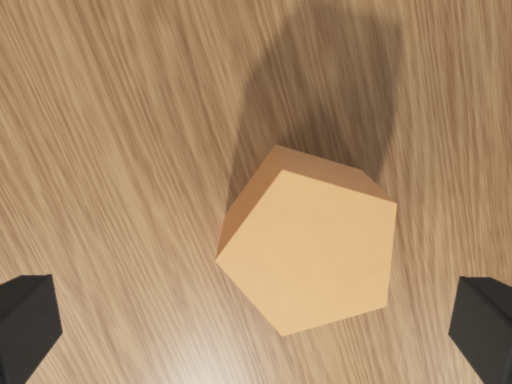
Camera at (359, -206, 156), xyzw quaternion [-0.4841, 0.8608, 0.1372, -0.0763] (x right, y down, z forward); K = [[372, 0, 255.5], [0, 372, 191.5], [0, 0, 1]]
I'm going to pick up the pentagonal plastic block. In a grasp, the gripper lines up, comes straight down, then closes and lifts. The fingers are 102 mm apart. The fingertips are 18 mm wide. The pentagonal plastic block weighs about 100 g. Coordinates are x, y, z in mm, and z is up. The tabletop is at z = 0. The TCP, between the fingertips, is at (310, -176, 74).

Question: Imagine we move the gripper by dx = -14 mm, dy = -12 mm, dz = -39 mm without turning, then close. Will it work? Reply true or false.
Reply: true

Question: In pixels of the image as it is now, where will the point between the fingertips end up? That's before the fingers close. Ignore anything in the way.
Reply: (302, 253)

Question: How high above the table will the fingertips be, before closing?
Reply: 35 mm
